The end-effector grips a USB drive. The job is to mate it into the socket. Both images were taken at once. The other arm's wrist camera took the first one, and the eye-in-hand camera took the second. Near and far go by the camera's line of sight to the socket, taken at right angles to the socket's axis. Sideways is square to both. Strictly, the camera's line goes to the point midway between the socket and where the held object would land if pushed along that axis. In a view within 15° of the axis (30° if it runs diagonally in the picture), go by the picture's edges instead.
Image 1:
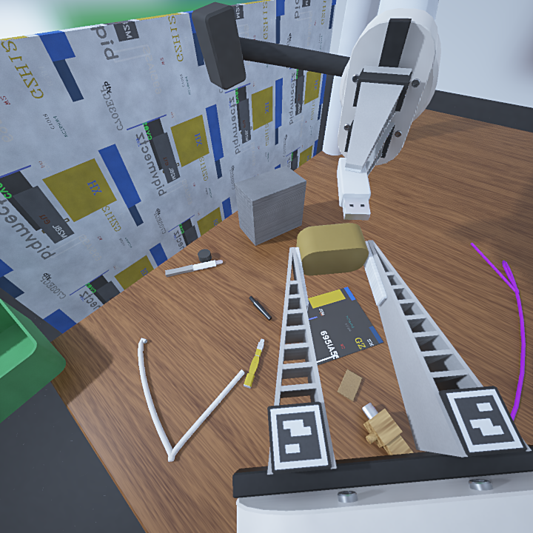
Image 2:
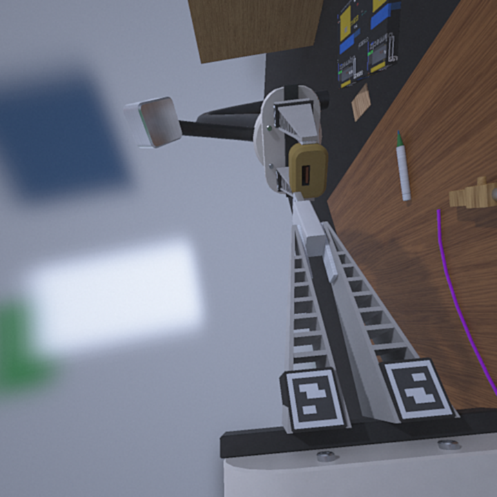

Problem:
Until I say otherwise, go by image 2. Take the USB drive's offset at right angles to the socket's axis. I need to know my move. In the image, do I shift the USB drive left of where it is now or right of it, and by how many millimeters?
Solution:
Right of it, 11.3 mm

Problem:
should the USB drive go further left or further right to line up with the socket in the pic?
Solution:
further right

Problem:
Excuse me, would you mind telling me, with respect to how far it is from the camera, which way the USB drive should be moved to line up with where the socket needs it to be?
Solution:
Nearer the camera

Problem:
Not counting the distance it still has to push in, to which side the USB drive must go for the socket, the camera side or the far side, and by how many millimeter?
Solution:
To the camera side, 10.2 mm.

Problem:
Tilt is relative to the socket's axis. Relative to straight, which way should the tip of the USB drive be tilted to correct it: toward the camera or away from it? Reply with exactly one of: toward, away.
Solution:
away
